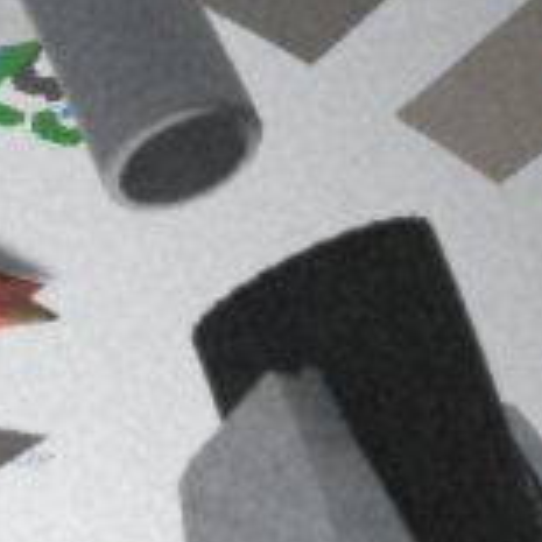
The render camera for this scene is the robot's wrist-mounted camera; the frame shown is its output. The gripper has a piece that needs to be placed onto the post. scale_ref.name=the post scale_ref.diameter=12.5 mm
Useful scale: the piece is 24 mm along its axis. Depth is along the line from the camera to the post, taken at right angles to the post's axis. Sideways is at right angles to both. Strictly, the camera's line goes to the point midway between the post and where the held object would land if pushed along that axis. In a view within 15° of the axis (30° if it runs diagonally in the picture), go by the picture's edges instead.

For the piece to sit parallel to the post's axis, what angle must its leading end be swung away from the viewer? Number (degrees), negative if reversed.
9.6

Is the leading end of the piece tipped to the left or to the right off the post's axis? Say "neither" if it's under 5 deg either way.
neither

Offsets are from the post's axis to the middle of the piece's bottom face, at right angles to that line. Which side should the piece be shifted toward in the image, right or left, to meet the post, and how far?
Left, 5 mm
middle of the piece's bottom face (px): [312, 283]
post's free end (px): [185, 161]
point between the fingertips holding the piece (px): [356, 428]
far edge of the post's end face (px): [204, 200]
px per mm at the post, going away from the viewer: 7.4
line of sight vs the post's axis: 62.0 deg
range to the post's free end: 9.7 cm
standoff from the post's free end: 11 mm
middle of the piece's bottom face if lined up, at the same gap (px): [244, 305]
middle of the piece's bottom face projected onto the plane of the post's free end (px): [250, 139]
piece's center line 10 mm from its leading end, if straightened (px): [366, 433]
